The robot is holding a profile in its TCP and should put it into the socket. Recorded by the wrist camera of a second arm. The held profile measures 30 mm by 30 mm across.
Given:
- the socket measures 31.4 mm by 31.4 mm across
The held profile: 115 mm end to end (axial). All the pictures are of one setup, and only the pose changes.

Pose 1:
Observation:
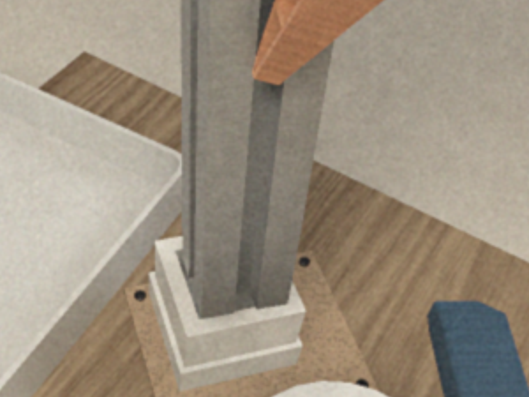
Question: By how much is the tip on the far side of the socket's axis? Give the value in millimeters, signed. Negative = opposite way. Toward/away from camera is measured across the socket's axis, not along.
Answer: -6.4

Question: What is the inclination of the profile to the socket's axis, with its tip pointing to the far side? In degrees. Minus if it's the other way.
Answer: -6

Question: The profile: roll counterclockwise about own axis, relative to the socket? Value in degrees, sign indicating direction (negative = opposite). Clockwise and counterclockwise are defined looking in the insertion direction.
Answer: -3

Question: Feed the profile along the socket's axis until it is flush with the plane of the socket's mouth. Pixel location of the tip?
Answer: [231, 290]

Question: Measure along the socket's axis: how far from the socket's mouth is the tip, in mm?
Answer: 6.3 mm

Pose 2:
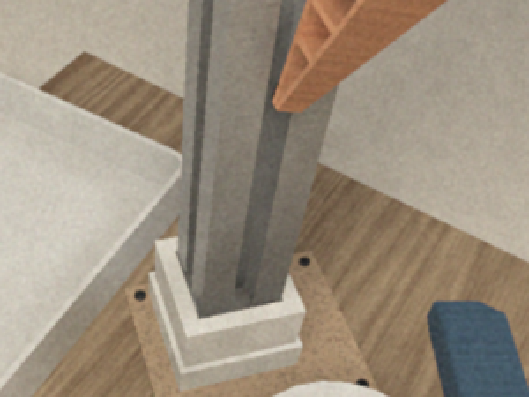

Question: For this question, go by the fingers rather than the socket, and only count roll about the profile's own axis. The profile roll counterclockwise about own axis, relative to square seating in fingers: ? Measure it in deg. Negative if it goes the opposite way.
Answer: 0

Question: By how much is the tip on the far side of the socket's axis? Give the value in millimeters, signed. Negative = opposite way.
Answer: 0.0

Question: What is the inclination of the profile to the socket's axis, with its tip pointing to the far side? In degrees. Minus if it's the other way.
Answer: 0

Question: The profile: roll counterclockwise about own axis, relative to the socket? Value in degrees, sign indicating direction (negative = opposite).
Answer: 0

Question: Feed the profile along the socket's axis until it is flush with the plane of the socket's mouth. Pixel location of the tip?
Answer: [228, 275]

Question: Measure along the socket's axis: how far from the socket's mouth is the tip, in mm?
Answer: 0.6 mm

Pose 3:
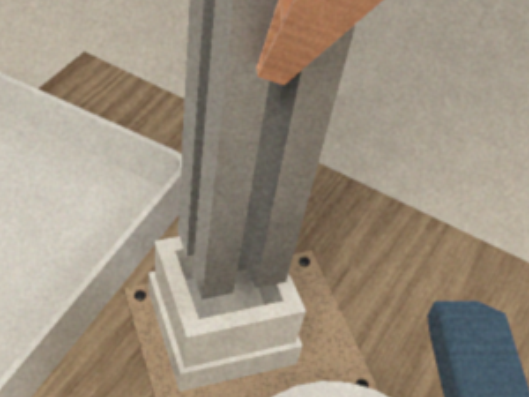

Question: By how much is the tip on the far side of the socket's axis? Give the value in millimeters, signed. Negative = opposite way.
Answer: 0.2

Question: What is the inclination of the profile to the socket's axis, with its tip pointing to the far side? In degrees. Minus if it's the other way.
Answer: 0

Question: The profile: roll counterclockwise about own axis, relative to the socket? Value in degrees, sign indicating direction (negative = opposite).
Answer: 0

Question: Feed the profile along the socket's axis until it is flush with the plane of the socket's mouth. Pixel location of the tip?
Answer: [228, 274]

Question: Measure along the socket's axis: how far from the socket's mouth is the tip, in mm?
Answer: 10.3 mm

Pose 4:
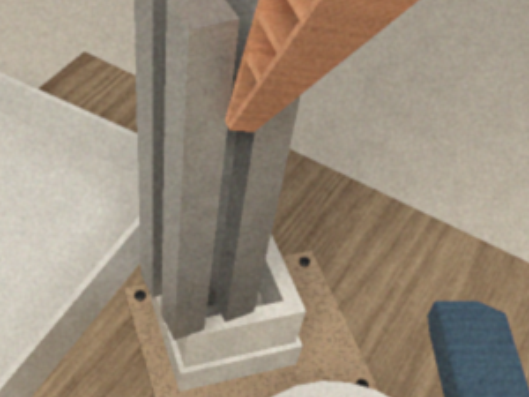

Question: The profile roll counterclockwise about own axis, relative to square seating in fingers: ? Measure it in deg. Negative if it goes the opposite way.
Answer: 8

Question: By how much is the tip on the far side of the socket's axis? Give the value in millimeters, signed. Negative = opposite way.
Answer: -11.1

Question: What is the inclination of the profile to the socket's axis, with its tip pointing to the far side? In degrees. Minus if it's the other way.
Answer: 0

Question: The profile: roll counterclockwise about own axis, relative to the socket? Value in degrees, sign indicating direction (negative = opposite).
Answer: 8

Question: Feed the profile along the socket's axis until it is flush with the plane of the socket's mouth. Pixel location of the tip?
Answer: [196, 296]

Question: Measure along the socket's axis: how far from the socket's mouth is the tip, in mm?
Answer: 2.2 mm

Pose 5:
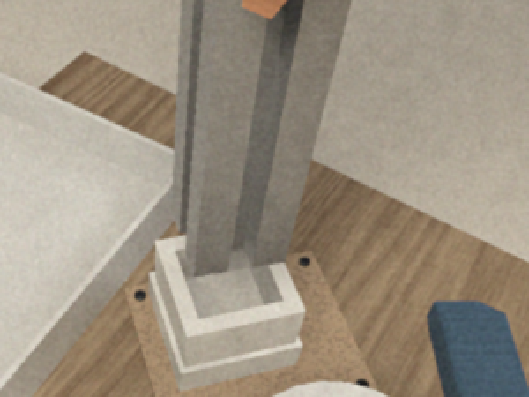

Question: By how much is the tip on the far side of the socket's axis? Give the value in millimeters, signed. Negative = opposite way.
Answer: -4.2

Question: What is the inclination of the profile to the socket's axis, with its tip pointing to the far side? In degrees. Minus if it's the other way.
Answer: -2

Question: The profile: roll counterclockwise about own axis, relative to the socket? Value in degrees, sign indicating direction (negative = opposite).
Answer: -2

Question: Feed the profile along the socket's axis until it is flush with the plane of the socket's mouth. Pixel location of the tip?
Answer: [220, 283]

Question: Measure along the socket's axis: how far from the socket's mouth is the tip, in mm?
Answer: 26.5 mm

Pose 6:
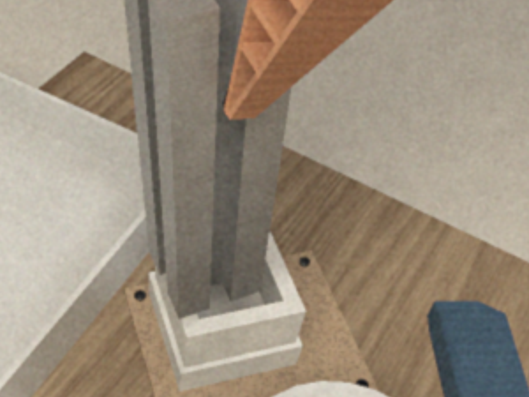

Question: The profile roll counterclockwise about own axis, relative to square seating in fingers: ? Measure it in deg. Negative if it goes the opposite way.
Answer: 0

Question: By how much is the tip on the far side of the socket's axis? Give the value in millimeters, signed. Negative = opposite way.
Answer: -4.3

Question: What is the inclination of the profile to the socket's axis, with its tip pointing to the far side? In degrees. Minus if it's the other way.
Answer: 4

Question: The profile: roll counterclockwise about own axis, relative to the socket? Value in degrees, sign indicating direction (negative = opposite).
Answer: 5

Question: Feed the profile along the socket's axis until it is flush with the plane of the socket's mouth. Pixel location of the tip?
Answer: [202, 281]

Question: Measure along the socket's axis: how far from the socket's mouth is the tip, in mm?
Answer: 6.2 mm

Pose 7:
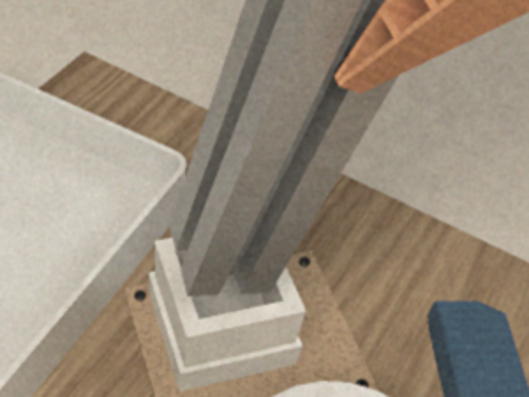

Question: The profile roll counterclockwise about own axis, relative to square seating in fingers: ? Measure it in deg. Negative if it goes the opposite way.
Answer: 0

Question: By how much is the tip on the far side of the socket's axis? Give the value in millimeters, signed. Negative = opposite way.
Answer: -2.3

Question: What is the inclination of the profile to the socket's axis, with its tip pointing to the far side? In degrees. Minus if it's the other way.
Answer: -2

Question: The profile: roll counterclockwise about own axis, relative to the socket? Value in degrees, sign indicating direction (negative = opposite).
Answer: -3

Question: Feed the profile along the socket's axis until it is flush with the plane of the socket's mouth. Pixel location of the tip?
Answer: [216, 278]

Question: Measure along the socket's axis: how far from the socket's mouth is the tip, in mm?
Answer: 11.4 mm

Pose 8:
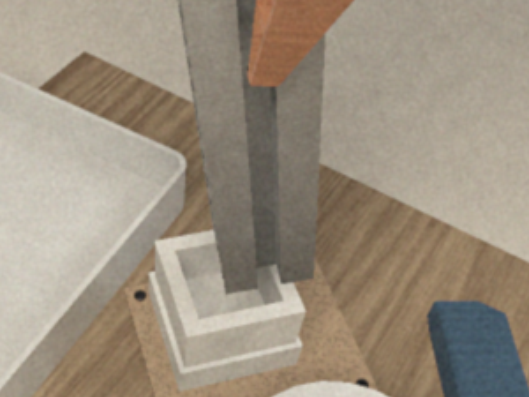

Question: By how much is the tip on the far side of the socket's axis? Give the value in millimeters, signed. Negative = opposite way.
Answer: 3.2

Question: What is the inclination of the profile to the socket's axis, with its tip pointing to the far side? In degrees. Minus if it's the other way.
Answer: 5

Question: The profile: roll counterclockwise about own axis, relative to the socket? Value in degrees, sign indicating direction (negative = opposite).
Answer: -9

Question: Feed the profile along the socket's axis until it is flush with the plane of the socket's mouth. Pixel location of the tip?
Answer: [257, 273]

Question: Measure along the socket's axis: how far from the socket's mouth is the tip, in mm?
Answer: 12.4 mm
